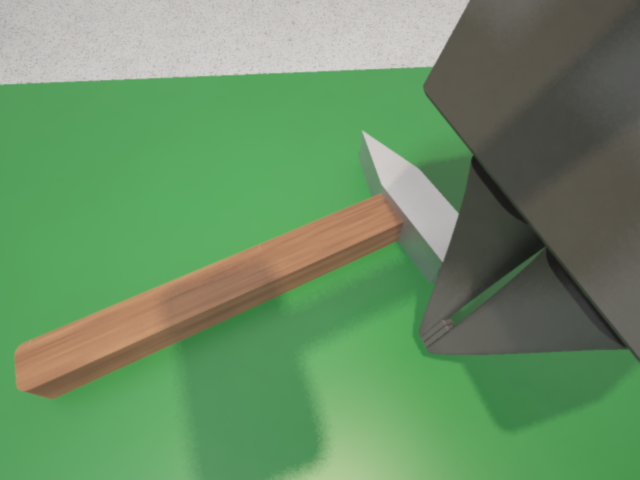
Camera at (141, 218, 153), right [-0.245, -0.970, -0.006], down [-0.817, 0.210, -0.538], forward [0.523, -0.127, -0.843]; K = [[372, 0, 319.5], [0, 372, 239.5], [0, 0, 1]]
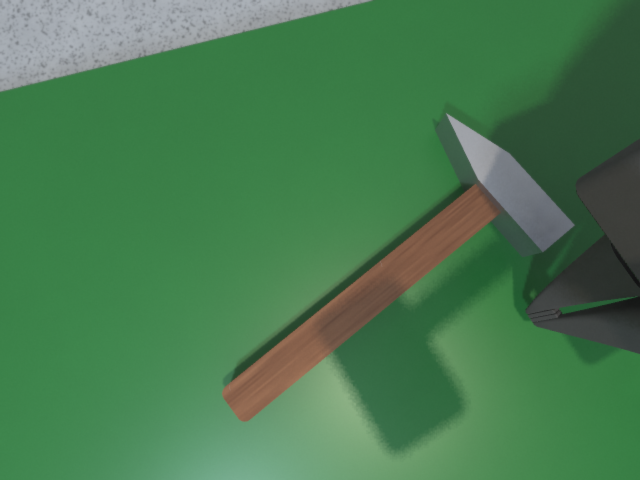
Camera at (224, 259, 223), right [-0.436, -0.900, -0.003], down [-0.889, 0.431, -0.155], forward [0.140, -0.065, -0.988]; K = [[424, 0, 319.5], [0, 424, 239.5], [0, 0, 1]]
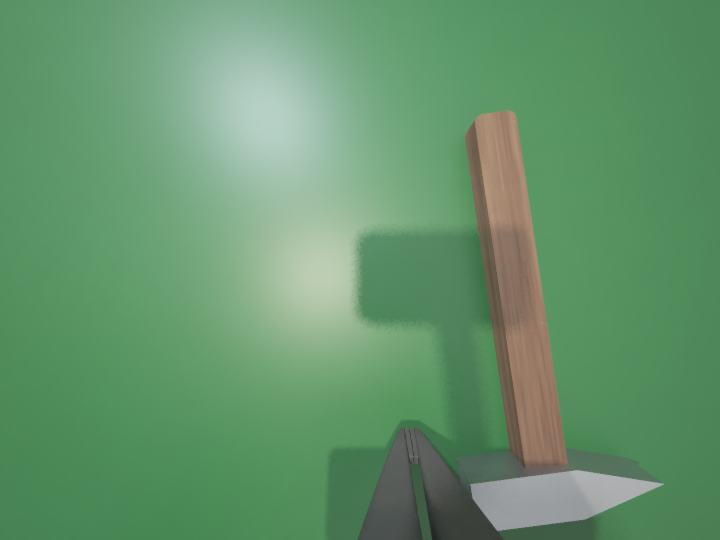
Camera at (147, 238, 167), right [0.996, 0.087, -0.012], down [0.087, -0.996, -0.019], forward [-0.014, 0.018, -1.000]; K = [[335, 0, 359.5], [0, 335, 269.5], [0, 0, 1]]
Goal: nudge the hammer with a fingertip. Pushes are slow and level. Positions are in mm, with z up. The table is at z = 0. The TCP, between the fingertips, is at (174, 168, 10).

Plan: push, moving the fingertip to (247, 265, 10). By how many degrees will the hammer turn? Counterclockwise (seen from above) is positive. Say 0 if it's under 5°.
-26

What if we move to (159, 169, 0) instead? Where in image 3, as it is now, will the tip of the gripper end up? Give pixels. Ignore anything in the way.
(376, 416)

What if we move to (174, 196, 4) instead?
(411, 366)

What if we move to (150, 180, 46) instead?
(356, 437)

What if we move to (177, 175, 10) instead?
(416, 415)

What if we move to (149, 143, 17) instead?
(348, 488)

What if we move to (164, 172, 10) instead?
(387, 419)
